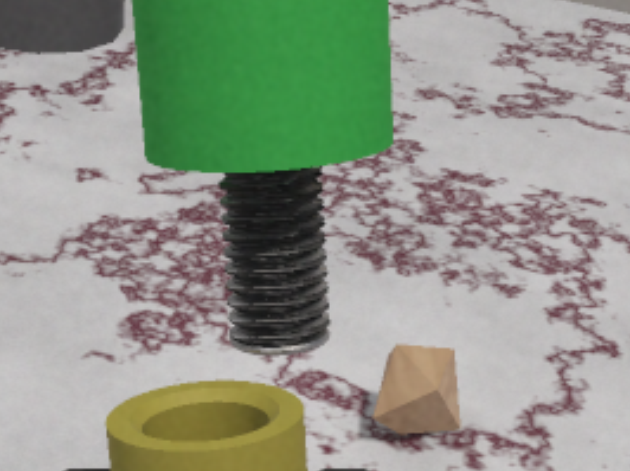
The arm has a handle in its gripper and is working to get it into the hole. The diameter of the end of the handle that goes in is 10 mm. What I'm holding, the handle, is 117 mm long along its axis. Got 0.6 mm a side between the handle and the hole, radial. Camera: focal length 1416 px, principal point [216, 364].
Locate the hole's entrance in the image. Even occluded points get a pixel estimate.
[204, 413]
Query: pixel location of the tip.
[280, 340]
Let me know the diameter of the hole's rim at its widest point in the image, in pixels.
128
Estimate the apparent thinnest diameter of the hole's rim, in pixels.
45
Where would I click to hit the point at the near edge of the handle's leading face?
[282, 356]
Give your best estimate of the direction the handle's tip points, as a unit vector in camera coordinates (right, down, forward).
[0.07, 0.95, 0.31]
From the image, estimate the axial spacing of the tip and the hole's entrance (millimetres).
2.0
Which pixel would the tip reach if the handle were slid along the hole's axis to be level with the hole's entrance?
[281, 360]
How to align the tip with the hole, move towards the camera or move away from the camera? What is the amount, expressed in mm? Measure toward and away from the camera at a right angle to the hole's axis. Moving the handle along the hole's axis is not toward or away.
13.1 mm towards
